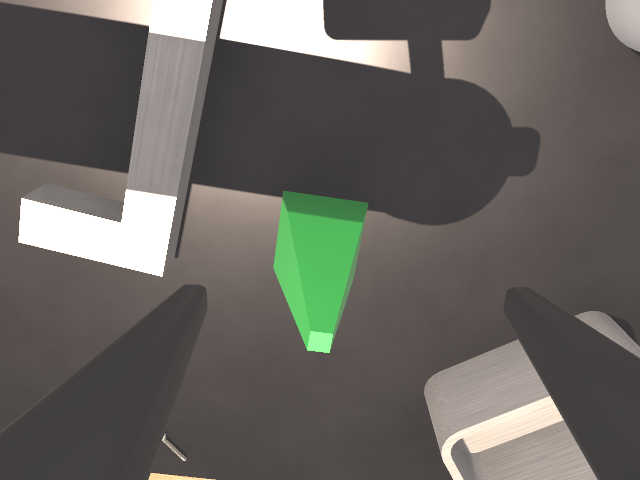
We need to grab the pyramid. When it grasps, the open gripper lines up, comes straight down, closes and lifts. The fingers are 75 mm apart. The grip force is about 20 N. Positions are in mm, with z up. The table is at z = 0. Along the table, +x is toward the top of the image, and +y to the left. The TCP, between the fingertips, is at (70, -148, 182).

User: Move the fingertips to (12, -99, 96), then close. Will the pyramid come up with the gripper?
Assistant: No

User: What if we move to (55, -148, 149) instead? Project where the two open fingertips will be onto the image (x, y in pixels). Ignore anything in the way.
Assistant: (230, 289) and (465, 291)

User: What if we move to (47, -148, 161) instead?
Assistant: (226, 334) and (472, 336)

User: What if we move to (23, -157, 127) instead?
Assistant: (268, 337) and (465, 339)

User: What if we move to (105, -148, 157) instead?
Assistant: (214, 141) and (492, 143)

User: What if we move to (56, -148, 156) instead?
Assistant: (227, 297) and (471, 299)

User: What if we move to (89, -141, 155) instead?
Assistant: (195, 195) and (458, 197)

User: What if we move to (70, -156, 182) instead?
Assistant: (237, 298) and (534, 300)

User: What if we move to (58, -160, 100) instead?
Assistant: (279, 227) and (465, 229)
